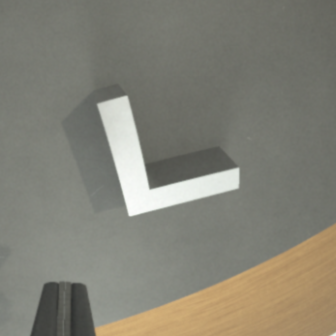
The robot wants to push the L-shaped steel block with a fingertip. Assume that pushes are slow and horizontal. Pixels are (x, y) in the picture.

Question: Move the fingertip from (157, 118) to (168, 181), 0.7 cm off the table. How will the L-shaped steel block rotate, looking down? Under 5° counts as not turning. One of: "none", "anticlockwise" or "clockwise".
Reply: clockwise
